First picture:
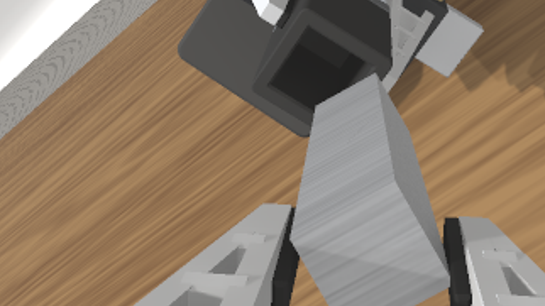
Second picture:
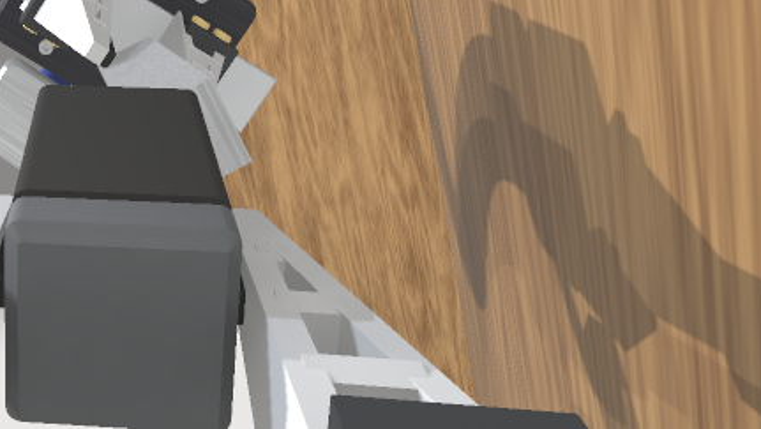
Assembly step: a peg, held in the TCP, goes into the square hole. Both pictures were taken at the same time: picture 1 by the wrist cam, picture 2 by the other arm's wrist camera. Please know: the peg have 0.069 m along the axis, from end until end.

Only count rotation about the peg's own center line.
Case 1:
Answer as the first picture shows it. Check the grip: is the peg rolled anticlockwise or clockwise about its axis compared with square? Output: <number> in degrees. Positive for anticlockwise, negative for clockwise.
+32
